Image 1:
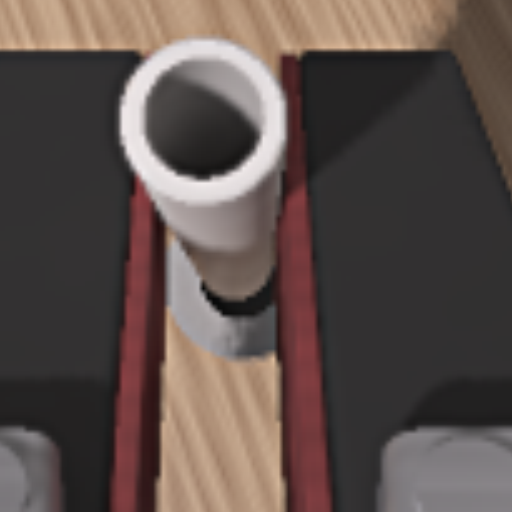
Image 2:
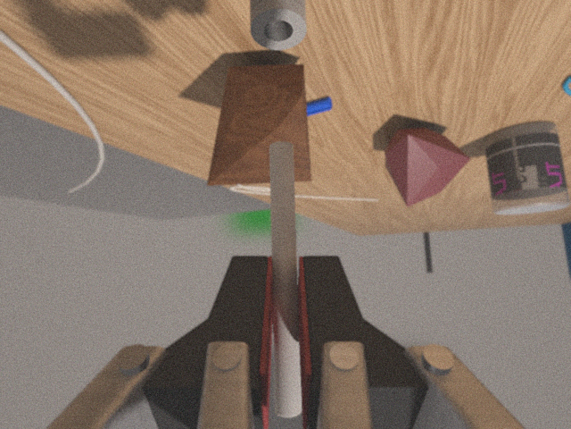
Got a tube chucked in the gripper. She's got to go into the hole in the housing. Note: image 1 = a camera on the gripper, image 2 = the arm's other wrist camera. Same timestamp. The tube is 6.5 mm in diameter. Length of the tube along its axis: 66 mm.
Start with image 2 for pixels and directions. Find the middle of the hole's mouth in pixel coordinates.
(278, 31)
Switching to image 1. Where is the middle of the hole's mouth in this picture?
(240, 277)
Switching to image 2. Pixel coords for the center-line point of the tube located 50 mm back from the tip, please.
(286, 340)
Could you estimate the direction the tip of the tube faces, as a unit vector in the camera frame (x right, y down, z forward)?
[-0.03, -0.99, 0.15]
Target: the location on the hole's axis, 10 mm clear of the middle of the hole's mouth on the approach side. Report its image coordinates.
(279, 62)
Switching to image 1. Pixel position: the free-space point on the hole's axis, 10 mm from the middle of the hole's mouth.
(238, 270)
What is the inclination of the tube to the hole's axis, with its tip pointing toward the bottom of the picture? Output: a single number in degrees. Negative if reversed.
0.0
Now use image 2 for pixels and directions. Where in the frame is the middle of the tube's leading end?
(281, 146)
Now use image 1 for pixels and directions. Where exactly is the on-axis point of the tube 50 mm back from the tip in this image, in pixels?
(215, 175)
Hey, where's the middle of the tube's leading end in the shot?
(234, 258)
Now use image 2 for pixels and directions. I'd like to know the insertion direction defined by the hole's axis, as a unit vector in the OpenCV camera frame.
[-0.03, -0.99, 0.15]
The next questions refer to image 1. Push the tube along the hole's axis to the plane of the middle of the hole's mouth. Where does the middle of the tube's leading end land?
(240, 285)
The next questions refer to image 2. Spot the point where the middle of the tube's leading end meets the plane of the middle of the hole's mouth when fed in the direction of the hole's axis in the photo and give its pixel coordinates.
(278, 29)
